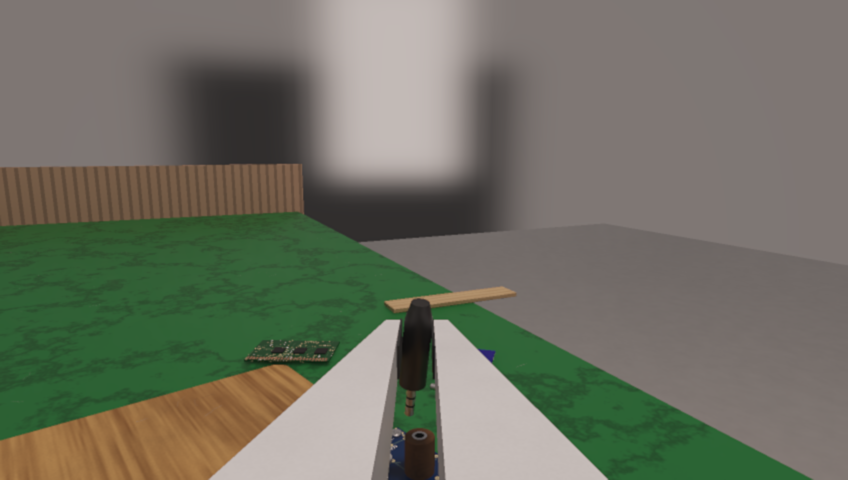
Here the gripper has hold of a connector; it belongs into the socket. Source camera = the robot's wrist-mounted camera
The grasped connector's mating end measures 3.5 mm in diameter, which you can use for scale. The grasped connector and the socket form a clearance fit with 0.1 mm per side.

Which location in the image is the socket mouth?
x=419, y=435

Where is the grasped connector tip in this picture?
x=409, y=414

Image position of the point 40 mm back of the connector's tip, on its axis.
x=418, y=319

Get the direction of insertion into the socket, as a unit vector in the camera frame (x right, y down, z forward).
[0.00, 0.99, 0.17]

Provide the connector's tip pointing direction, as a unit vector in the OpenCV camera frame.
[-0.09, 0.94, 0.33]

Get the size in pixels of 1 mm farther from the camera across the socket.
1.4

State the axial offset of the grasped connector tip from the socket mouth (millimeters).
11 mm

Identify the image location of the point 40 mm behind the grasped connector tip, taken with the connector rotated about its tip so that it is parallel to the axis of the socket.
x=408, y=311

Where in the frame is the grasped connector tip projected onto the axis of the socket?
x=419, y=408

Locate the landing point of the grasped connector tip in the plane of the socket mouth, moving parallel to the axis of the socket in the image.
x=409, y=441

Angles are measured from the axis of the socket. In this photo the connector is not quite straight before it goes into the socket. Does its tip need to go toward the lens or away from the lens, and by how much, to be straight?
Toward the lens, 10°

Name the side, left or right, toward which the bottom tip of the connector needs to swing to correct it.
right

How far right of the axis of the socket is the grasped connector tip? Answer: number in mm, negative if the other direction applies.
-4

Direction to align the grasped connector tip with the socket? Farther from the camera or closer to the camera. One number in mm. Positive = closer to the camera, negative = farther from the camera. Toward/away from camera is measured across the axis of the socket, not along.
-4

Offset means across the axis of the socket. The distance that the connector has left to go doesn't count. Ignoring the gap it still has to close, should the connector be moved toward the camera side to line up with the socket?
No
